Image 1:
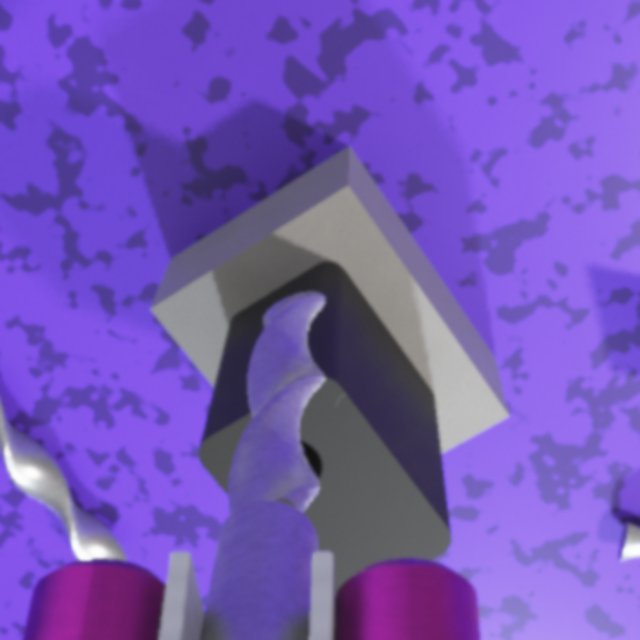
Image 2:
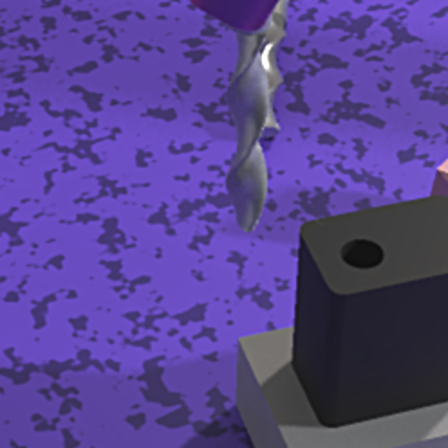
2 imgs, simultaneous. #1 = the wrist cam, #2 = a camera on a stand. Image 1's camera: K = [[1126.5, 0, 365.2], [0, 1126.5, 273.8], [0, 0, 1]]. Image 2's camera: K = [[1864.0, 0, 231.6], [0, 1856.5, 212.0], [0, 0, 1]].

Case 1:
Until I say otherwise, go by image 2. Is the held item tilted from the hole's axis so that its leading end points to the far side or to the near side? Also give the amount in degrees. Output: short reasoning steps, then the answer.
Leading end at (245, 218)
50 mm back along its center line: (247, 54)
If it were straight, that would be at (251, 56)
The difference has a component of 1.7 px to the far side
At about 2.62 px/mm, that's 1.7 / 2.62 = 0.6 mm
Its rear end leans asin(0.6 / 50) = 1° that way, so its leading end points to the near side
Answer: 1 degree to the near side
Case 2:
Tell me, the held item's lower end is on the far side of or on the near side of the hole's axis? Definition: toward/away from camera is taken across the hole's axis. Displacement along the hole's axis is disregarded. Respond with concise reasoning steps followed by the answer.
Image 2: leading end at (245, 218), hole at (362, 253)
Image 1: leading end at (294, 310), hole at (290, 466)
Let g be the gap along the axis, d the offset away from image 2's camera, and s the offset to the right in image 2
s ≈ -29.2 mm
In image 2 it looks 6.0 mm out along the axis: 0.74 g + 0.68 d + 0.03 s = 6.0
In image 1 it looks -2.0 mm across the axis (right is positive): 0.95 d + 0.3 s = -2.0
Solving: g = 2.8 mm, d = 7.1 mm
Answer: Far side
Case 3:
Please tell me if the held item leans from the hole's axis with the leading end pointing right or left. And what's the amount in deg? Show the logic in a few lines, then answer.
Leading end at (245, 218)
50 mm back along its center line: (247, 54)
If it were straight, that would be at (251, 56)
The difference has a component of 3.7 px left
At about 4.36 px/mm, that's 3.7 / 4.36 = 0.8 mm
Its rear end leans asin(0.8 / 50) = 1° that way, so its leading end points right
Answer: 1 degree right
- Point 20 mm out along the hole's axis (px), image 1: (282, 540)
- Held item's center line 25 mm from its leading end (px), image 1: (285, 387)
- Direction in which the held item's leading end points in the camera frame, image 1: [-0.01, -0.38, 0.92]
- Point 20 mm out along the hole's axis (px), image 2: (368, 192)
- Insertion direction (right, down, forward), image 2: [-0.02, 0.75, 0.66]
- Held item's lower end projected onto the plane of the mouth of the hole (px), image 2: (245, 226)
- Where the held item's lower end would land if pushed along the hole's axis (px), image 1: (295, 302)
